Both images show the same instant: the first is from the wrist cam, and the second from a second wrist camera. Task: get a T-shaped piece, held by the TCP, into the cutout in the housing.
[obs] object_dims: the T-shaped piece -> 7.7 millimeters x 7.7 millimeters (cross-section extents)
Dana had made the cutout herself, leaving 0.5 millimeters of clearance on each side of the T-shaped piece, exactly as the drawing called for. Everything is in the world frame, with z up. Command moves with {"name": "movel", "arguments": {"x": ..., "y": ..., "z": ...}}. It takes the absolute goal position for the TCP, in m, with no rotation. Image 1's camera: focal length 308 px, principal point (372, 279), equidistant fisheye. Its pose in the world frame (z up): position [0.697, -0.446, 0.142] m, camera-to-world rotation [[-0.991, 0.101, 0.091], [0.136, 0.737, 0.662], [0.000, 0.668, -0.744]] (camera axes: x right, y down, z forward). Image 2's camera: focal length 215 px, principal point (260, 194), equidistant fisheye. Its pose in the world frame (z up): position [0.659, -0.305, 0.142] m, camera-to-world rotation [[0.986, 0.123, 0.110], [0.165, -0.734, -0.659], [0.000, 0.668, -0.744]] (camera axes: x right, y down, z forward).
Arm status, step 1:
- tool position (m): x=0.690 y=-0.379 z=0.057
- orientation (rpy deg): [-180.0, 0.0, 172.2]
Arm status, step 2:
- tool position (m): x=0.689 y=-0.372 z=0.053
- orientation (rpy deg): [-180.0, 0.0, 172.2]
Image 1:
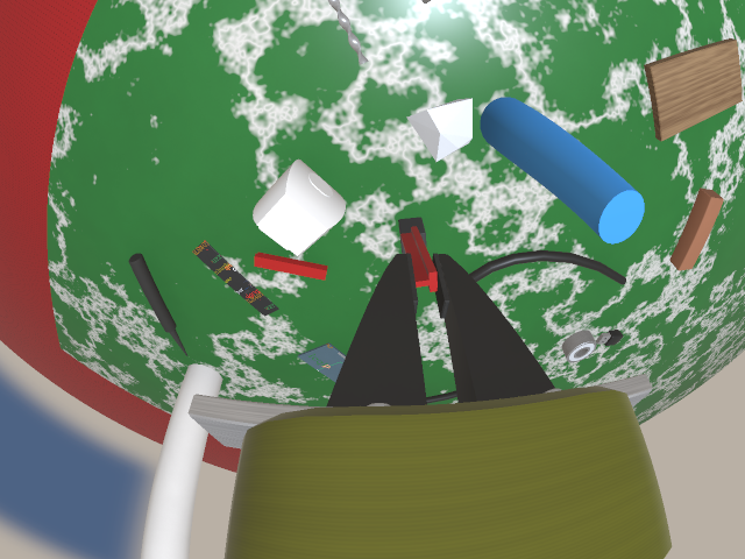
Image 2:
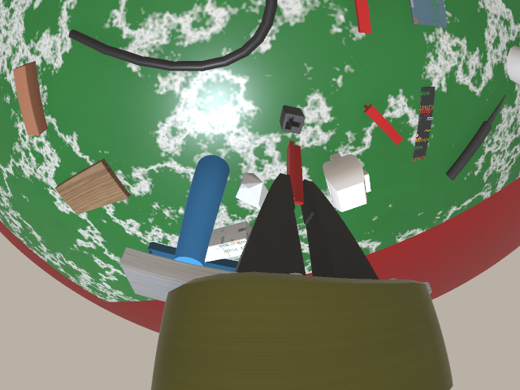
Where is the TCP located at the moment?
x=0.689 y=-0.372 z=0.053
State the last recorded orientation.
[-180.0, 0.0, 172.2]
